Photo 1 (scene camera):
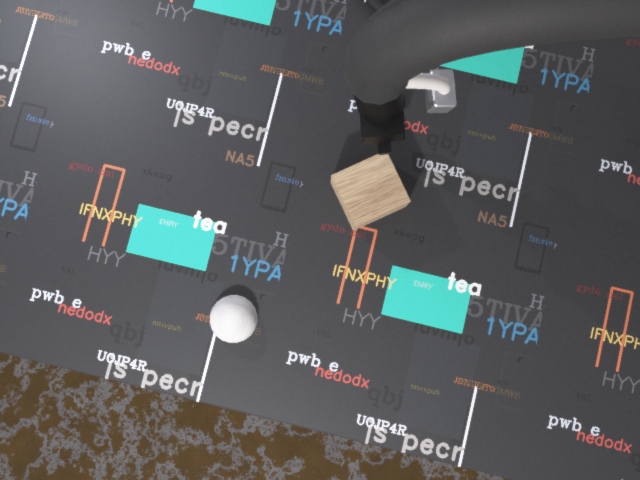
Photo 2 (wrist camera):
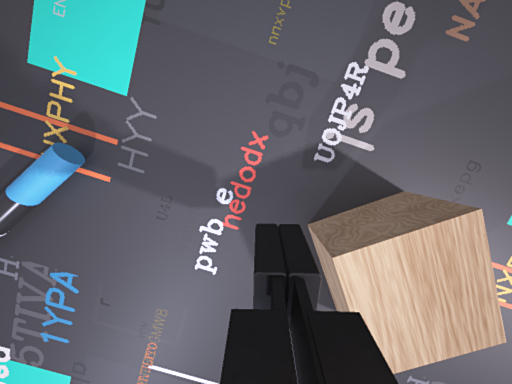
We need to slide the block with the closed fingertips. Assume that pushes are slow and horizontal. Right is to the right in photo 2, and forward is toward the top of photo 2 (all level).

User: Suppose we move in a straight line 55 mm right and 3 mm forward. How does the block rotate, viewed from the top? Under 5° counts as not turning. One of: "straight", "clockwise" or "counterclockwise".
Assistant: clockwise
